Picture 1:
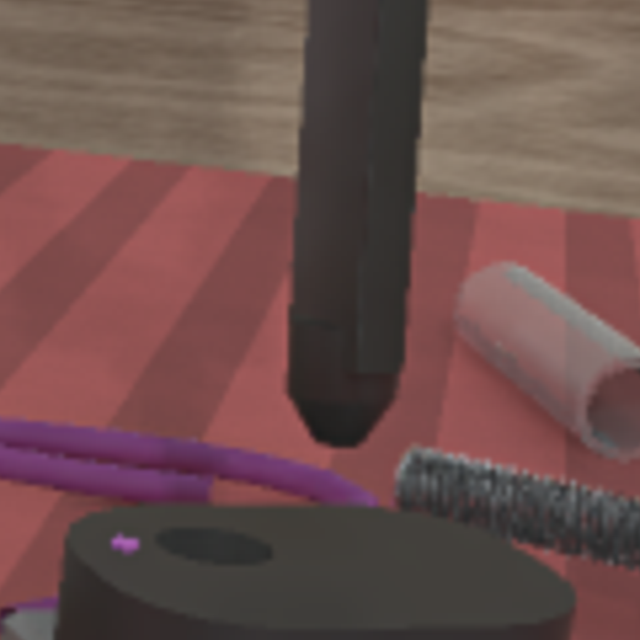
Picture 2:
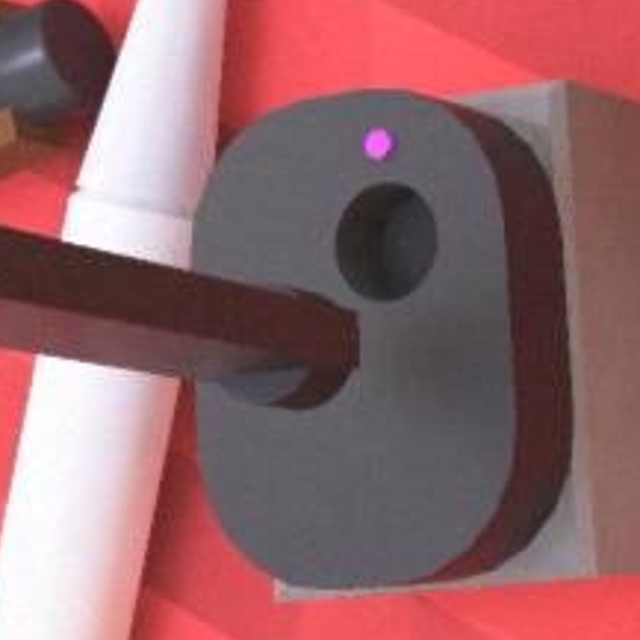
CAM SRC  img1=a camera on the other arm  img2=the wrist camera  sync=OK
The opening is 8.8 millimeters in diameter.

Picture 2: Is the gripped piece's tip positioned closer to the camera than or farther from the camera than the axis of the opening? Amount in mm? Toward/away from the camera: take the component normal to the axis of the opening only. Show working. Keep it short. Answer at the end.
Picture 2: tip at (327, 356), opening at (385, 242)
Picture 1: tip at (338, 443), opening at (214, 545)
Let g be the gap along the axis, d the offset away from picture 2's camera, and s the offset downward in picture 2
s ≈ 8.6 mm
In picture 2 it looks 2.6 mm out along the axis: 0.55 g + 0.84 d - 0.03 s = 2.6
In picture 1 it looks 8.8 mm out along the axis: 0.95 g - 0.3 d + 0.07 s = 8.8
Solving: g = 8.0 mm, d = -1.9 mm
Answer: closer, 1.9 mm

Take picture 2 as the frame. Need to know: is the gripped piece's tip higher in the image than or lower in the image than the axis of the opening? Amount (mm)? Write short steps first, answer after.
Tip at (327, 356), opening at (385, 242)
Gap along the axis ≈ 8.1 mm
Pushed straight in, it lands at (391, 361)
Its miss has a component of 118.2 px down in the image
Scale that way ≈ 13.77 px/mm
Offset = 118.2 / 13.77 = 8.6 mm
Answer: lower, 8.6 mm

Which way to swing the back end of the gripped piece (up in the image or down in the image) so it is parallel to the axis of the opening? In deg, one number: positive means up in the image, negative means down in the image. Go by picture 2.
-3

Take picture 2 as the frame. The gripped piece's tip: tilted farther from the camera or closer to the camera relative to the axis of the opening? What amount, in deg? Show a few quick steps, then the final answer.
Tip at (327, 356)
30 mm back along its center line: (83, 307)
If it were straight, that would be at (37, 331)
The difference has a component of 40.0 px closer to the camera
At about 13.67 px/mm, that's 40.0 / 13.67 = 2.9 mm
Its back end leans asin(2.9 / 30) = 6° that way, so its tip points farther from the camera
Answer: farther, 6°
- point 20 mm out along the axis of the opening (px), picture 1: (250, 285)
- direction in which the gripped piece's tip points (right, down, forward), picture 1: [-0.01, 0.97, 0.22]
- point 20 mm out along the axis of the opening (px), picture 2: (219, 214)
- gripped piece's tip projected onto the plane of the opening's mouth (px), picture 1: (322, 545)

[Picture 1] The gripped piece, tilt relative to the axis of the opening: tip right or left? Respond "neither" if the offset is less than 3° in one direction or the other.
right

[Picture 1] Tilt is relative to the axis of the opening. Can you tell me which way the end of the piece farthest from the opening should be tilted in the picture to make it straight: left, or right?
Right

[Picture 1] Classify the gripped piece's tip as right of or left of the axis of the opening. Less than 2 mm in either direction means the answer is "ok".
right

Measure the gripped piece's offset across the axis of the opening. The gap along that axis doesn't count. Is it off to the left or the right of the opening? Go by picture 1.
right
